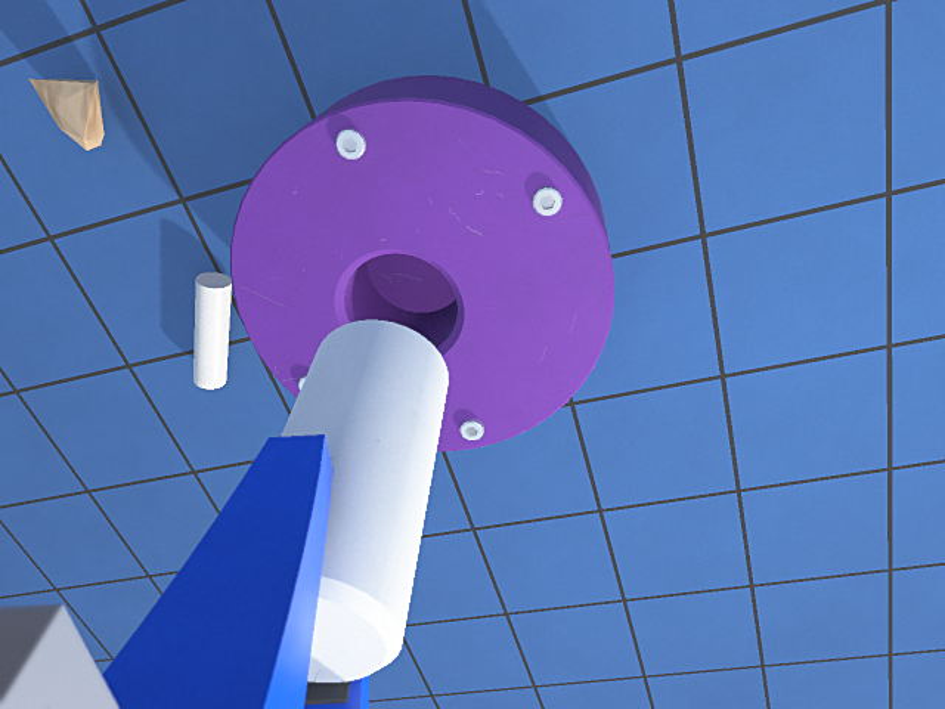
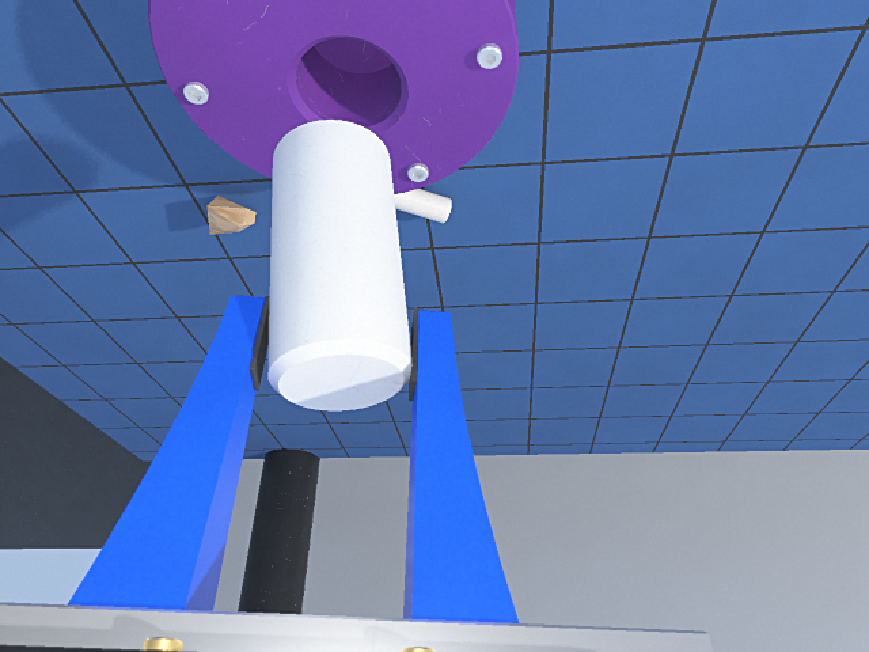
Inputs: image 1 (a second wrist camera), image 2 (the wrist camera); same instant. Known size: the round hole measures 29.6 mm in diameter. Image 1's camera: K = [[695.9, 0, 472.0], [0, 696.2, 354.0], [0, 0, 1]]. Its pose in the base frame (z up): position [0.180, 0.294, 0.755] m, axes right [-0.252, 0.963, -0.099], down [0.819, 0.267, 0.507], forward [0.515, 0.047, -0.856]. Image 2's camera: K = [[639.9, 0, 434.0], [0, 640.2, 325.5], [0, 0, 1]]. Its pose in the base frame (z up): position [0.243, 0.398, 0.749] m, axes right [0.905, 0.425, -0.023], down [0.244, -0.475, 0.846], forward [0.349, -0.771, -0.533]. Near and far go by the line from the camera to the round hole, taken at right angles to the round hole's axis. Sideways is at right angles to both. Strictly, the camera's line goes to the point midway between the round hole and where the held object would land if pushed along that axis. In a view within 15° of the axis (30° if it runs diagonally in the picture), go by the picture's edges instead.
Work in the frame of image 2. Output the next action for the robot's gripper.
Tilt the gripped peg's back end 8° left, pivoting on its tip. Shift the gripped peg 1 mm right and 2 mm away from the camera. Then push it straight in.
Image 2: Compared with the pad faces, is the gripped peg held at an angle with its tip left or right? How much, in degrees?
8° left
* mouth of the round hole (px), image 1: (399, 310)
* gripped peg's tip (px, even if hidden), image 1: (383, 368)
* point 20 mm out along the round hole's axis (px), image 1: (382, 349)
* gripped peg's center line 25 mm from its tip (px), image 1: (358, 453)
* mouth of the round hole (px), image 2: (348, 90)
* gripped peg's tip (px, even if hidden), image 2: (332, 160)
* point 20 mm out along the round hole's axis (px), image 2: (341, 140)
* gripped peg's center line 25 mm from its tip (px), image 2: (335, 238)
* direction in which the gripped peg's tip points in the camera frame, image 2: [-0.11, -0.85, 0.52]
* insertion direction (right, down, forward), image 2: [0.02, -0.85, 0.53]
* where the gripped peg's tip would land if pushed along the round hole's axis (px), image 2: (344, 82)
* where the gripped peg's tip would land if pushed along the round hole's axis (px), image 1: (408, 306)
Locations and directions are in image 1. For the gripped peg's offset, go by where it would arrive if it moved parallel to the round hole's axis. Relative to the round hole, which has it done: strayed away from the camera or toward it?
toward
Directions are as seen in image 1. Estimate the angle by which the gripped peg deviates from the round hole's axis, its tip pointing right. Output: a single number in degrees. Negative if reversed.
-3
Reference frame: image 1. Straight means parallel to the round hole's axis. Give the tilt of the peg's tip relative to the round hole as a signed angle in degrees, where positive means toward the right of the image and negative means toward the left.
-3°
